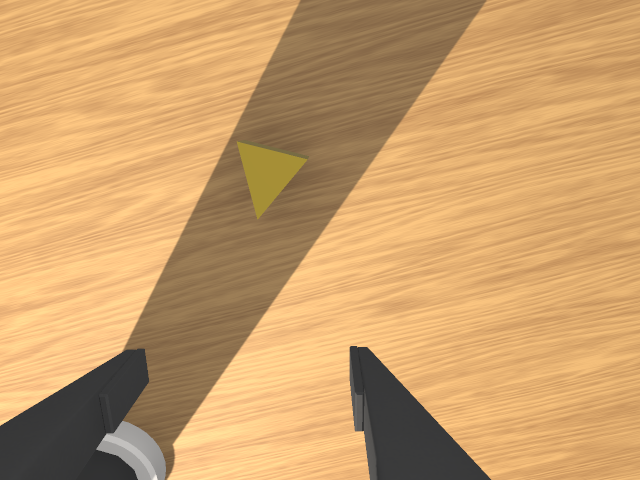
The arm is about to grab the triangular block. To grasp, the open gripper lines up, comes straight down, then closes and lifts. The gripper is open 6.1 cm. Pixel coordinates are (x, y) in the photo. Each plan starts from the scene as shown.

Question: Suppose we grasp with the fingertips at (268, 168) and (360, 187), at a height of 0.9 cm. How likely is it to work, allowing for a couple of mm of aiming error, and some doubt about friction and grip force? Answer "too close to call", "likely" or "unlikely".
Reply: unlikely

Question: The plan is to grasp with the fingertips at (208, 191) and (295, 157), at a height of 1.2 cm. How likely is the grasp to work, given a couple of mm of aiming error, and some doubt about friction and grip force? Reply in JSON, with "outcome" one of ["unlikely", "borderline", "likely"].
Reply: {"outcome": "unlikely"}
